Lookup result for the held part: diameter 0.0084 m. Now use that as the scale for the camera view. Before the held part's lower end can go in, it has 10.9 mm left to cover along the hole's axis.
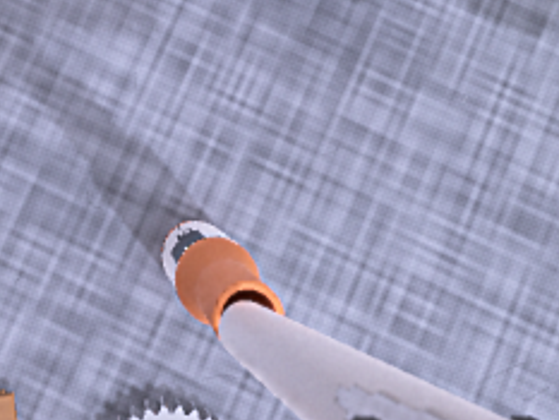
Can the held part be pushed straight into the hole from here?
No. Tilt the held part's rear end 4° down in the image, pivoting on its leading end. Shift the held part 2 mm right. Then push it straight in.
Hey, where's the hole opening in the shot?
(248, 318)
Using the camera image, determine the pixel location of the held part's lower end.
(246, 329)
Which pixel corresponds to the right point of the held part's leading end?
(273, 329)
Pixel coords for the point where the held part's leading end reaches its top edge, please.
(244, 300)
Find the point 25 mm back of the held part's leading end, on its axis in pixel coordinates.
(273, 348)
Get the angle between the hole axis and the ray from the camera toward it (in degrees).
12
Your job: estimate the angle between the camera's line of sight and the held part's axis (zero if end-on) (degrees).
9
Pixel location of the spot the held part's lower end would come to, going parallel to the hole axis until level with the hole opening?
(236, 318)
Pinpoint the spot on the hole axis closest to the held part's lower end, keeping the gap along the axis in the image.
(258, 330)
